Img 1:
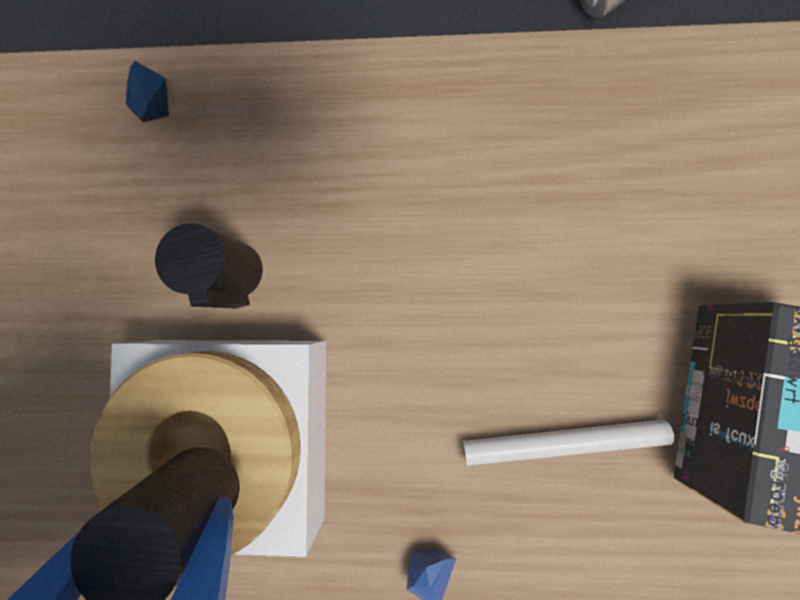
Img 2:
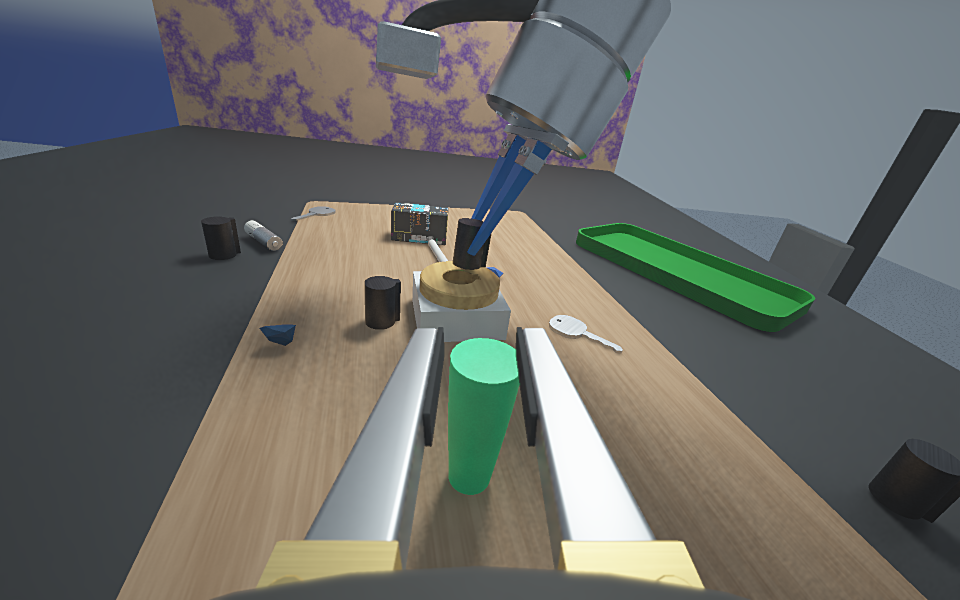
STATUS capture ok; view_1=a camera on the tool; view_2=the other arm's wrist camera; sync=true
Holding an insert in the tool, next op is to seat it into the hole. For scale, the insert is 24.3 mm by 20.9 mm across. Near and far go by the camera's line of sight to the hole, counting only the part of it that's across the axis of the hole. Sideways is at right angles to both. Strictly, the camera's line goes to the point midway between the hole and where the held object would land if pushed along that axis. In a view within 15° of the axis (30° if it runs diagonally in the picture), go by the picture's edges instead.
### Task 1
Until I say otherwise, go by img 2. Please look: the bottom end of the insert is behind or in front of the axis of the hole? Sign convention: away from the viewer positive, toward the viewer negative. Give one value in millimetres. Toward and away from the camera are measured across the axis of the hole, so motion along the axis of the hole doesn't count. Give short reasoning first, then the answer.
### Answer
Img 2: leading end at [466, 264], hole at [458, 276]
Img 1: leading end at [199, 487], hole at [187, 453]
Let g be the gap along the axis, d the offset away from img 2's camera, and s the offset to the right in img 2
s ≈ 4.7 mm
In img 2 it looks 9.5 mm out along the axis: 0.9 g + 0.43 d = 9.5
In img 1 it looks 1.1 mm out along the axis: 0.53 g - 0.62 d + 0.58 s = 1.1
Solving: g = 6.6 mm, d = 8.3 mm
So: 8.3

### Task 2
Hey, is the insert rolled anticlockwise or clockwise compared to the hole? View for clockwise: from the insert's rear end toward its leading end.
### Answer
Clockwise

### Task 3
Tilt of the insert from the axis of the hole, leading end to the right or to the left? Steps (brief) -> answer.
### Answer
Leading end at [466, 264]
30 mm back along its center line: [472, 224]
If it were straight, that would be at [470, 224]
The difference has a component of 1.9 px to the right
At about 1.44 px/mm, that's 1.9 / 1.44 = 1.3 mm
Its rear end leans asin(1.3 / 30) = 2° that way, so its leading end points to the left
So: Left

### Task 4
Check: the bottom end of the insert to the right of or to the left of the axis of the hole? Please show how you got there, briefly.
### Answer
Leading end at [466, 264], hole at [458, 276]
Gap along the axis ≈ 6.6 mm
Pushed straight in, it lands at [465, 272]
Its miss has a component of 6.5 px to the right
Scale that way ≈ 1.37 px/mm
Offset = 6.5 / 1.37 = 4.7 mm
So: Right

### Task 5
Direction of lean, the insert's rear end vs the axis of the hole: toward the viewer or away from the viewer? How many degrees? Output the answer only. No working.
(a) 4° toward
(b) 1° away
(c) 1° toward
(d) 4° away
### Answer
d

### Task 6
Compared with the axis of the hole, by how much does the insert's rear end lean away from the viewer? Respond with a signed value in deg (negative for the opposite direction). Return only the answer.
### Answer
4
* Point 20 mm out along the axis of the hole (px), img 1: [142, 480]
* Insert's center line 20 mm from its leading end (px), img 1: [158, 528]
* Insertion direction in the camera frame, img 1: [0.06, 0.06, 1.00]
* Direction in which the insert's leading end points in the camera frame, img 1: [0.00, 0.00, 1.00]
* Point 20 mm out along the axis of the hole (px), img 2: [461, 250]
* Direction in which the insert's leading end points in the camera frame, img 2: [-0.16, 0.90, 0.41]
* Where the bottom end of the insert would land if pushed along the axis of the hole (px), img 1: [211, 478]
